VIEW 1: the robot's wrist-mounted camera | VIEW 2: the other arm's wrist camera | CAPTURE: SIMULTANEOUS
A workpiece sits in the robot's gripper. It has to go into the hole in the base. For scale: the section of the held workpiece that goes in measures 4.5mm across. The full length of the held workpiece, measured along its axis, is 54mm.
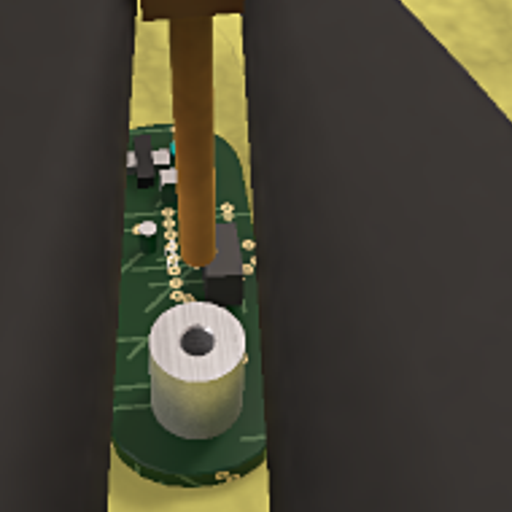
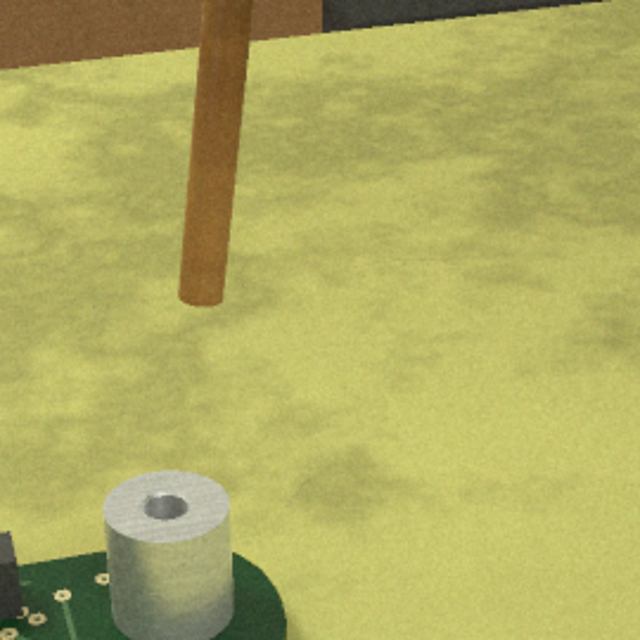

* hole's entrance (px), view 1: [197, 340]
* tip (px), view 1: [198, 251]
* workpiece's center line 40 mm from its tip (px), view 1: [190, 29]
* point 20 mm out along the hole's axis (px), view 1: [197, 244]
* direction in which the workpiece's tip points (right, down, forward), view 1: [0.03, 0.71, 0.70]
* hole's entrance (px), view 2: [166, 505]
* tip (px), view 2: [200, 296]
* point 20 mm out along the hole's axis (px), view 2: [155, 338]
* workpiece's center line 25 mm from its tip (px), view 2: [224, 50]
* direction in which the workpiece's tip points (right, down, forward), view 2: [-0.05, 0.87, 0.49]
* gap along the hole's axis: 24.1 mm
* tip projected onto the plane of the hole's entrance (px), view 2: [210, 500]
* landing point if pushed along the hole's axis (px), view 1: [197, 369]
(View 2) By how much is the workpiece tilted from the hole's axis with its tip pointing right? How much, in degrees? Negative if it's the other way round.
-7
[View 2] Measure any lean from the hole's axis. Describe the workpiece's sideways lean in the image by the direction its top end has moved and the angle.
Right, 7°
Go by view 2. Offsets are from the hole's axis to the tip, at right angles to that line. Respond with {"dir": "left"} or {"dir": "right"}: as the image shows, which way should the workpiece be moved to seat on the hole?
{"dir": "left"}
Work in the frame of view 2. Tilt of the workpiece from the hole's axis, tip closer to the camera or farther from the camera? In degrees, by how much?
farther, 1°
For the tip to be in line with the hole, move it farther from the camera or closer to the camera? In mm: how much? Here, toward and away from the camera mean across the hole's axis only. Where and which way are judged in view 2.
closer, 0.5 mm
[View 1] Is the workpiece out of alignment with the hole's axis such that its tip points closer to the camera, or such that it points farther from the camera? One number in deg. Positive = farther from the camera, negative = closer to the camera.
7
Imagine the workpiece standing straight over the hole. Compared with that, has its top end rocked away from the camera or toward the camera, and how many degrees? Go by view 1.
Toward the camera, 7 degrees.
